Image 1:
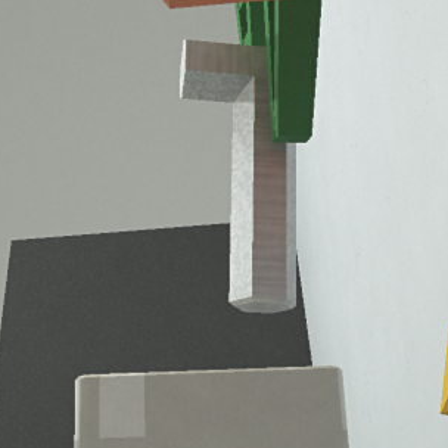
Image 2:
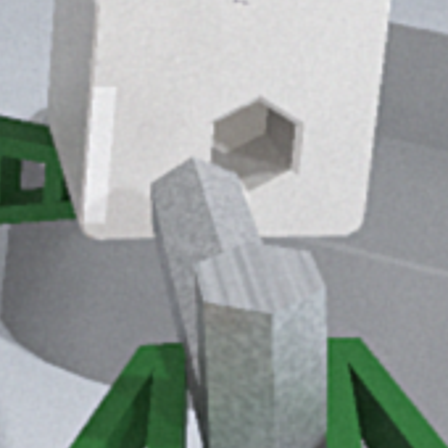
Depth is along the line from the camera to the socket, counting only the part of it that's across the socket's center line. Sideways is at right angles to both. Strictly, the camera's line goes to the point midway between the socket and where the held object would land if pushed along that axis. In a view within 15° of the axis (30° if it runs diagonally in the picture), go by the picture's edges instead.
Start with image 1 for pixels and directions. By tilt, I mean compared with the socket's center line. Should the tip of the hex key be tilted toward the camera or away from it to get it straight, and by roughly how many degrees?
Toward the camera, 3°

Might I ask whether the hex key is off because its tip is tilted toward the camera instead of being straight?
No

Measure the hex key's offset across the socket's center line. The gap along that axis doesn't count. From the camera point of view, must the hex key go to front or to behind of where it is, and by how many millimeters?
To behind, 9 mm

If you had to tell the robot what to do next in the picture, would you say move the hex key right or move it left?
I'd say move it left.

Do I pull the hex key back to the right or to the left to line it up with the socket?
left

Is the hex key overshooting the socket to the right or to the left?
right

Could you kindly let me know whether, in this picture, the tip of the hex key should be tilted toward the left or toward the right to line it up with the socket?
The tip should be tilted toward the right.
